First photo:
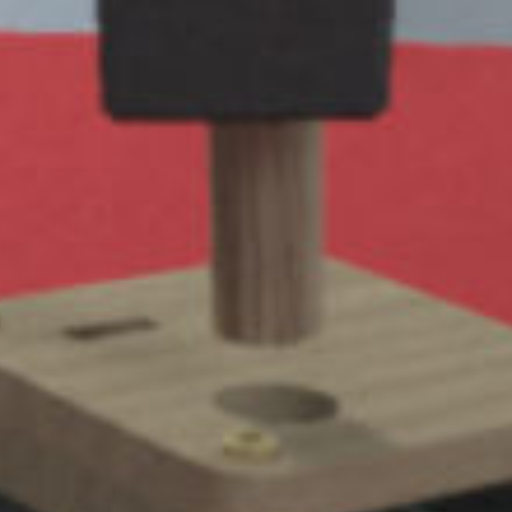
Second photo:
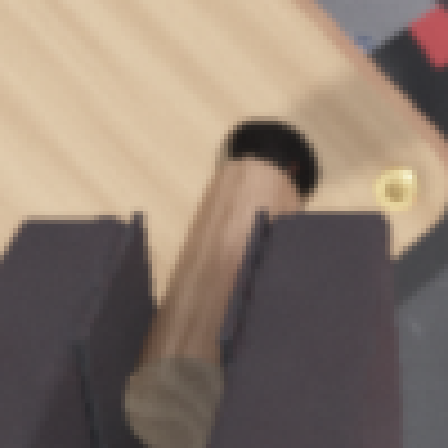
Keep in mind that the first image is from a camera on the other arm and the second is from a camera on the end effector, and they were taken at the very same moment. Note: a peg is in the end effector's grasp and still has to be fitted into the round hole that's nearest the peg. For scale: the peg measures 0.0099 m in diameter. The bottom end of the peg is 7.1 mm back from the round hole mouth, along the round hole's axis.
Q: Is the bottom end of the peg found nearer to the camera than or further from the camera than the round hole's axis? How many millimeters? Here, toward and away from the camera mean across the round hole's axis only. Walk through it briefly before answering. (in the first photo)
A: The first photo: leading end at (267, 325), round hole at (276, 403)
The second photo: leading end at (250, 204), round hole at (267, 169)
Let g be the gap along the axis, d the offset away from the first photo's camera, and s the offset to the right in the first photo
s ≈ -1.3 mm
In the first photo it looks 6.8 mm out along the axis: 0.95 g + 0.31 d = 6.8
In the second photo it looks 0.7 mm across the axis (right is positive): -0.77 d - 0.64 s = 0.7
Solving: g = 7.1 mm, d = 0.2 mm
=> further, 0.2 mm
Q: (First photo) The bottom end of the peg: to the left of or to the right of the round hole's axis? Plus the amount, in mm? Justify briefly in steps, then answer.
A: Leading end at (267, 325), round hole at (276, 403)
Gap along the axis ≈ 7.1 mm
Pushed straight in, it lands at (262, 402)
Its miss has a component of 14.5 px to the left
Scale that way ≈ 11.29 px/mm
Offset = 14.5 / 11.29 = 1.3 mm
=> left, 1.3 mm
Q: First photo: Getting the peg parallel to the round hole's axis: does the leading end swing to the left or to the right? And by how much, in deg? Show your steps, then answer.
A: Leading end at (267, 325)
10 mm back along its center line: (266, 218)
If it were straight, that would be at (275, 214)
The difference has a component of 8.6 px to the left
At about 11.59 px/mm, that's 8.6 / 11.59 = 0.7 mm
Its rear end leans asin(0.7 / 10) = 4° that way, so its leading end points to the right
=> left, 4°
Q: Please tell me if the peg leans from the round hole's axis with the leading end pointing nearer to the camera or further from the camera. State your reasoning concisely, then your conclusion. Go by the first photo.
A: Leading end at (267, 325)
10 mm back along its center line: (266, 218)
If it were straight, that would be at (275, 214)
The difference has a component of 3.3 px nearer to the camera
At about 2.96 px/mm, that's 3.3 / 2.96 = 1.1 mm
Its rear end leans asin(1.1 / 10) = 6° that way, so its leading end points further from the camera
=> further
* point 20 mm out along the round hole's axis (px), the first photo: (292, 182)
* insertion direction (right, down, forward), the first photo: [-0.03, 0.92, 0.39]
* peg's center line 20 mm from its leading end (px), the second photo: (220, 298)
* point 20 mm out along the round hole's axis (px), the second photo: (215, 240)
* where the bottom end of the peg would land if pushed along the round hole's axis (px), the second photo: (267, 180)
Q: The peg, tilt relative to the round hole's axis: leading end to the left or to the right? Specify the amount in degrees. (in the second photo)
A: left, 7°
